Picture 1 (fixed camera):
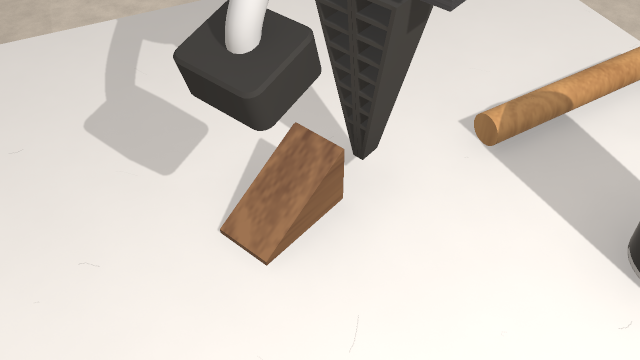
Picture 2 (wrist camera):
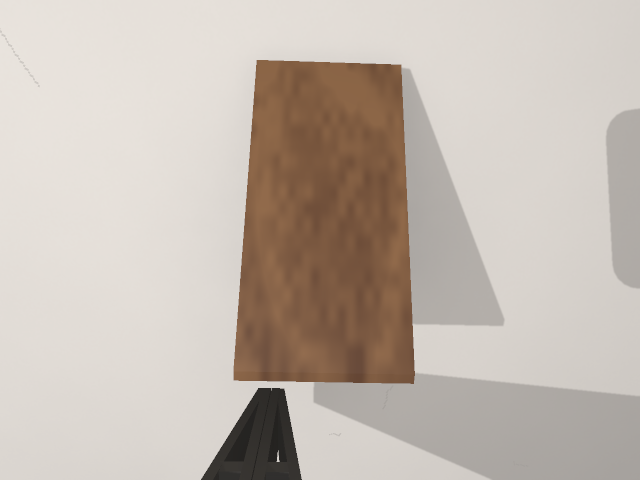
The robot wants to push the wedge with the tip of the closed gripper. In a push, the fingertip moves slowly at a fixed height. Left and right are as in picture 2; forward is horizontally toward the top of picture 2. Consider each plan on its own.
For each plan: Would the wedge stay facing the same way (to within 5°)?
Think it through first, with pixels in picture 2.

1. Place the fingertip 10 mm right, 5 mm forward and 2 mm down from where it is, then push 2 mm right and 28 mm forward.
Center of mass: [324, 236]
Path: [311, 388] to [320, 289]
The line of the push goes through the center of mass.
That leaves almost no lever to turn it.
Answer: Yes

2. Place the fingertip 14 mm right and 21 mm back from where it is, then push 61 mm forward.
Center of mass: [324, 236]
Path: [324, 472] to [324, 263]
The line of the push goes through the center of mass.
That leaves almost no lever to turn it.
Answer: Yes
